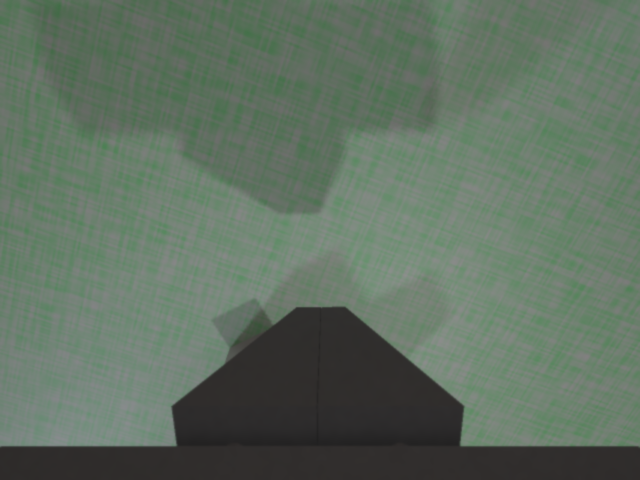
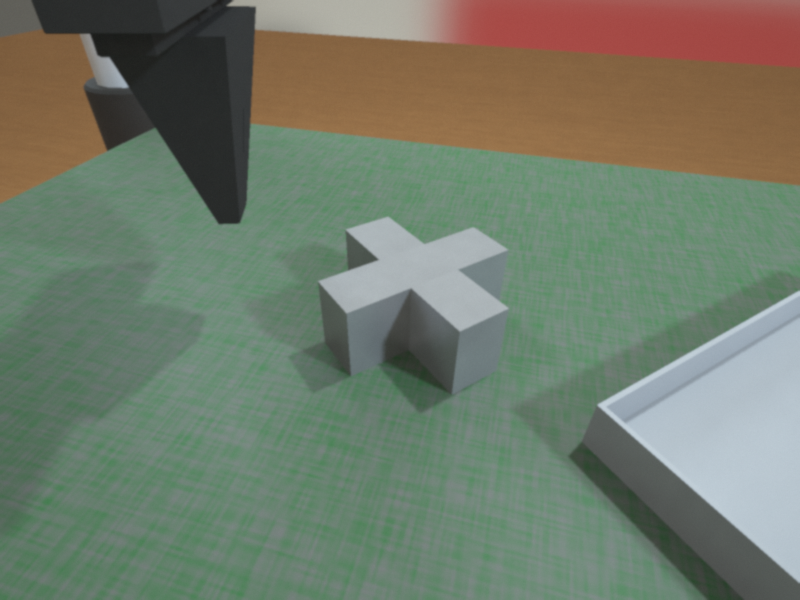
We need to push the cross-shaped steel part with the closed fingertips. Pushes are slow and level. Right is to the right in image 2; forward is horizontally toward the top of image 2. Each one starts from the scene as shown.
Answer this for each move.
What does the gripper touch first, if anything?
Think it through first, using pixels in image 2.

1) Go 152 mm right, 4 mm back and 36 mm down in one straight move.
Path of the gripper's tip: [233, 216] to [576, 294]
Height above the table: 52 mm to 16 mm
After 77 mm, a finger hits the cross-shaped steel part at [403, 251].
Answer: The cross-shaped steel part

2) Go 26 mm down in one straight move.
Path of the gripper's tip: [233, 216] to [245, 266]
Height above the table: 52 mm to 27 mm
Nothing is in the way.
Answer: Nothing

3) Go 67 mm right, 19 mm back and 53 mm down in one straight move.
Path of the gripper's tip: [233, 216] to [392, 341]
Height above the table: 52 mm to 0 mm
After 43 mm, a finger hits the cross-shaped steel part at [325, 279].
Answer: The cross-shaped steel part
